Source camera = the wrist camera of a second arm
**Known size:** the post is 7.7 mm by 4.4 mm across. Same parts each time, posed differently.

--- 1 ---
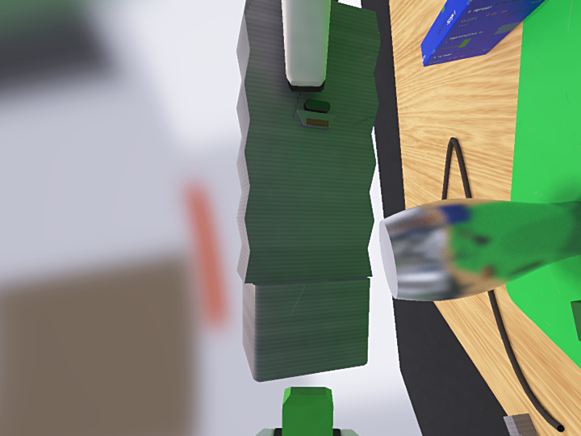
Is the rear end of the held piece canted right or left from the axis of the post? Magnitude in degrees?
0 degrees

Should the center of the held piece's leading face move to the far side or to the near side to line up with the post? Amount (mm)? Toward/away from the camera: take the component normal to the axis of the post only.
1.5 mm to the near side

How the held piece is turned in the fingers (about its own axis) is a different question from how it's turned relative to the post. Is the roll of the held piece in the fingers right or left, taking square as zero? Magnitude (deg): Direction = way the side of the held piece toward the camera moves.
19 degrees right

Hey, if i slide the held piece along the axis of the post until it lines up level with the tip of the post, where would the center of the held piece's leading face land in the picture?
[301, 385]

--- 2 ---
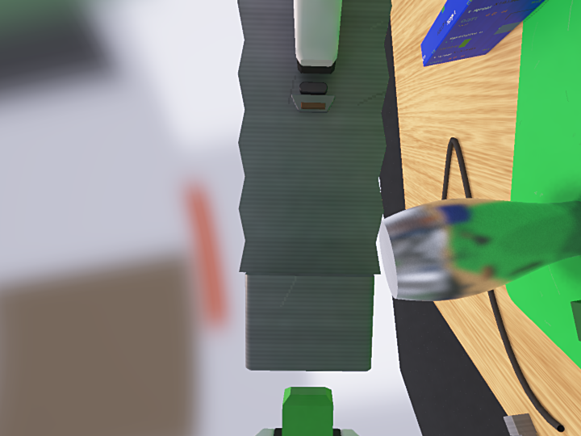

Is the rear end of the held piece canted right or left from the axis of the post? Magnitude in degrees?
0 degrees

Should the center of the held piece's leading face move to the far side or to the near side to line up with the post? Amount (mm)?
0.0 mm

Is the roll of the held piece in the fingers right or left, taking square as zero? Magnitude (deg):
0 degrees

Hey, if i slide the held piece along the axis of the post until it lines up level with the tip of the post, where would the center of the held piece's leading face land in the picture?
[308, 390]

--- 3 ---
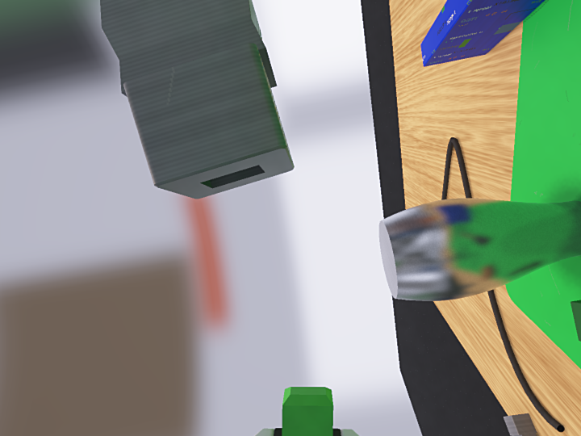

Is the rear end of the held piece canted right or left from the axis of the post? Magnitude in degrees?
17 degrees left

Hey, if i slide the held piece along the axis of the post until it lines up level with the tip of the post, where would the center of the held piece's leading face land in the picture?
[236, 393]

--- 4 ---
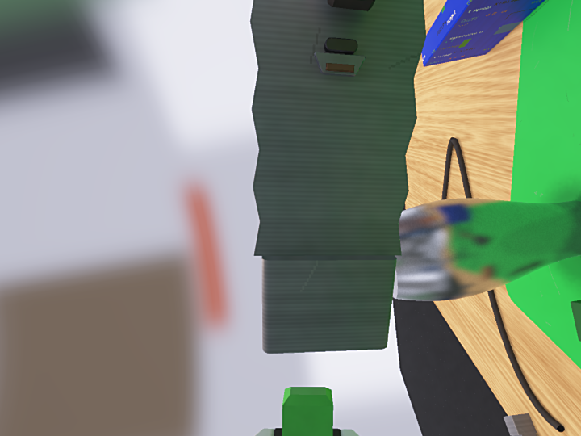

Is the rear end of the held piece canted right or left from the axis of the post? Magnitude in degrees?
1 degree right

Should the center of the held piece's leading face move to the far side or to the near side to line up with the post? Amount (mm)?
0.1 mm to the near side

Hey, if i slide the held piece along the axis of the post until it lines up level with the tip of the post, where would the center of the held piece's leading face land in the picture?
[319, 390]

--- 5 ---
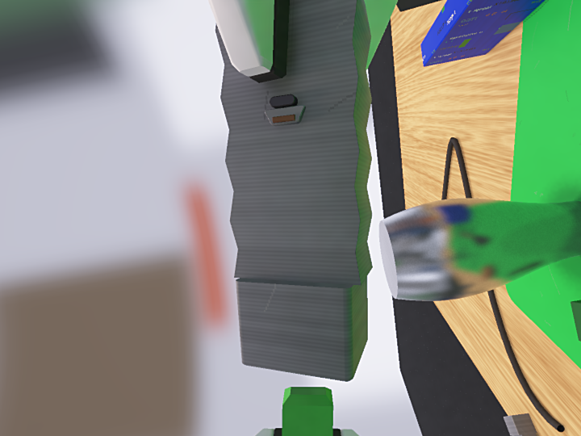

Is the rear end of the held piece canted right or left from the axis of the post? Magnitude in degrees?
3 degrees left

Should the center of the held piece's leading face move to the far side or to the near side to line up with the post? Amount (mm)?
1.8 mm to the near side

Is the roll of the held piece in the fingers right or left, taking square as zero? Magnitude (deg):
13 degrees right

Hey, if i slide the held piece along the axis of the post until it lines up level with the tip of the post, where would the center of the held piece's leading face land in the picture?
[308, 384]

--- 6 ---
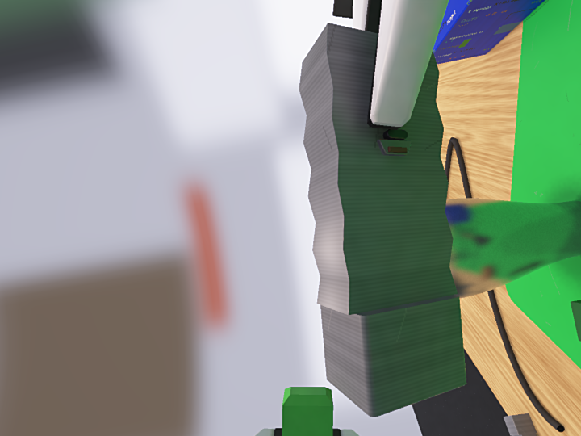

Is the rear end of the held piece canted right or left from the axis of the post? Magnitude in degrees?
7 degrees left

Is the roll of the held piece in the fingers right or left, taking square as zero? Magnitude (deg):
24 degrees right

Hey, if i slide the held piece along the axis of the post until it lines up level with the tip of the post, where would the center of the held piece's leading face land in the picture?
[392, 393]

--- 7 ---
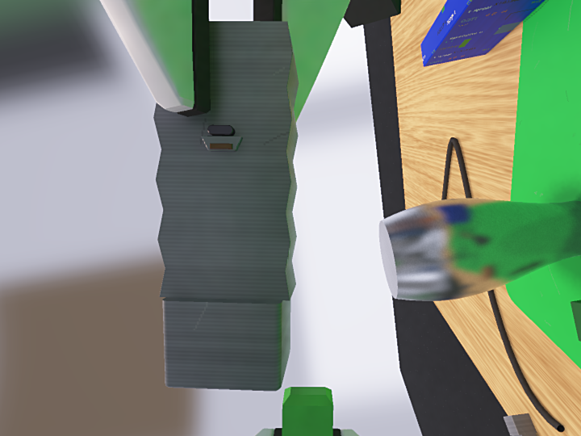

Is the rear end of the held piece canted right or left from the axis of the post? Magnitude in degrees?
0 degrees

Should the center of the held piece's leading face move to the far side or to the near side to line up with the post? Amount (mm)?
4.6 mm to the near side

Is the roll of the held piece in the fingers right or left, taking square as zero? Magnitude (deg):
28 degrees right

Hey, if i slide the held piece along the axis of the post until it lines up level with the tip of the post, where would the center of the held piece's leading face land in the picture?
[234, 379]
